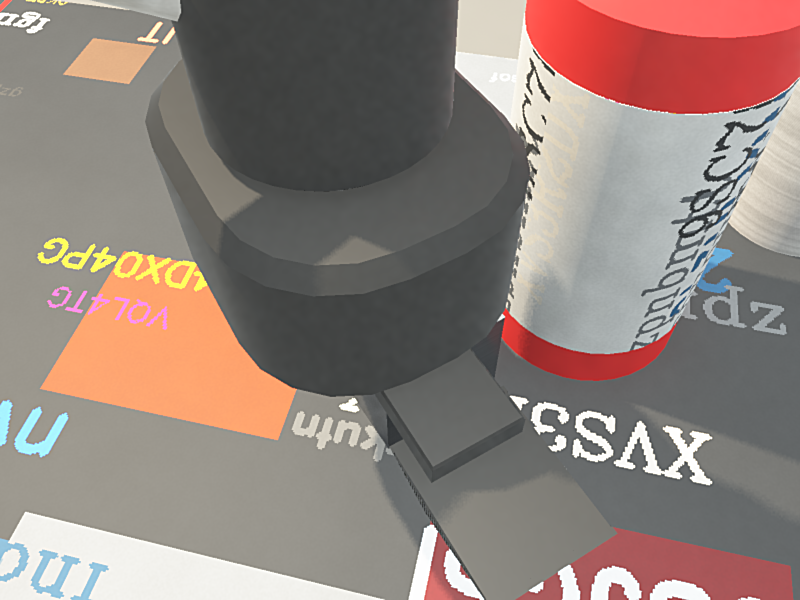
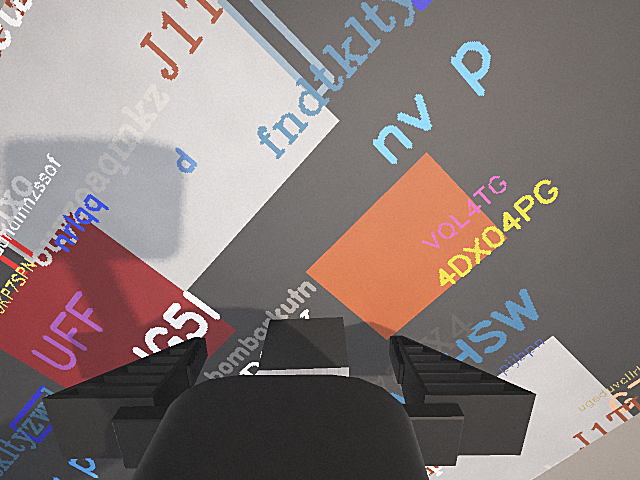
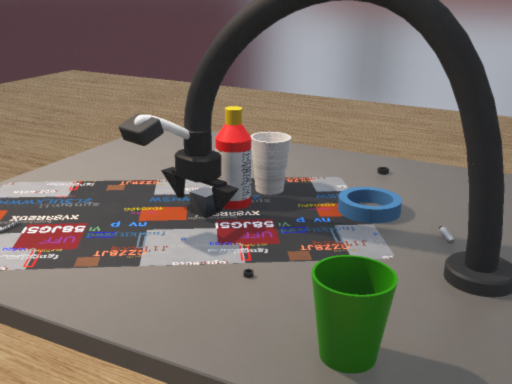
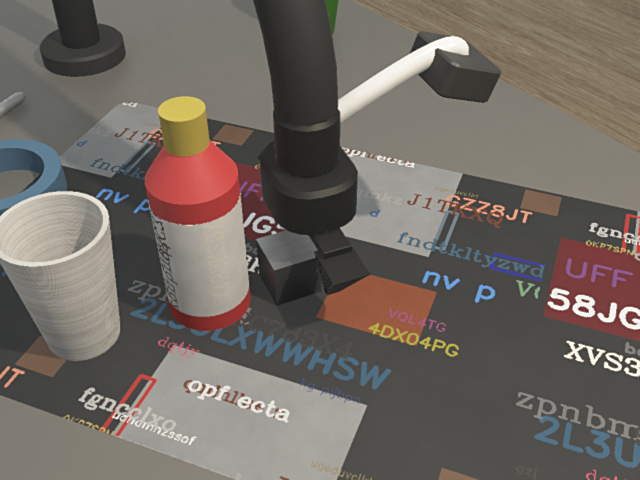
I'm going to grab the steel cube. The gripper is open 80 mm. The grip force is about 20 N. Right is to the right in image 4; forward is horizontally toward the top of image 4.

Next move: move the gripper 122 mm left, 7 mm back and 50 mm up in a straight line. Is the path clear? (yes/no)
no
